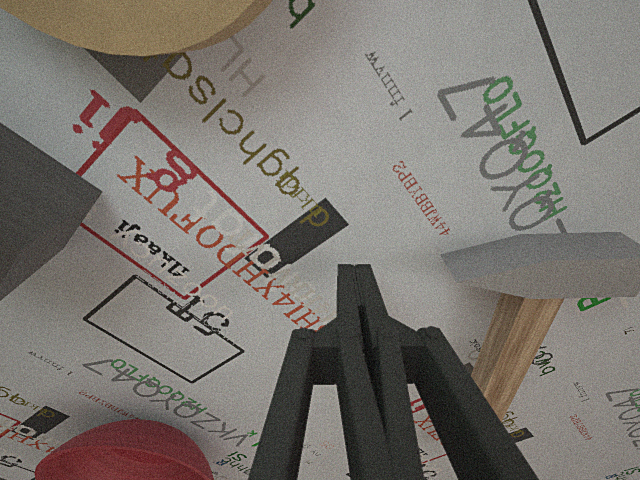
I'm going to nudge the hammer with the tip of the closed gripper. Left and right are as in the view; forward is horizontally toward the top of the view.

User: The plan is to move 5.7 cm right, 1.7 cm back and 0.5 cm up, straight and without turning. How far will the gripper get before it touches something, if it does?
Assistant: All the way

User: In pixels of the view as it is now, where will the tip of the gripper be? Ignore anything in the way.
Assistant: (470, 314)

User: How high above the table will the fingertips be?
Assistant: 1.8 cm

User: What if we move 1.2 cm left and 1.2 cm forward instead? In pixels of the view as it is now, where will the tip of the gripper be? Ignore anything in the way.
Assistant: (327, 260)

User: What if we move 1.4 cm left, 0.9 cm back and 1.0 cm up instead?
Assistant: (322, 311)

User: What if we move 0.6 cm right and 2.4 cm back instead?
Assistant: (363, 319)

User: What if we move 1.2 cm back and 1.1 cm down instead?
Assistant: (349, 286)

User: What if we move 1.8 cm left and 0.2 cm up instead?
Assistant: (313, 284)
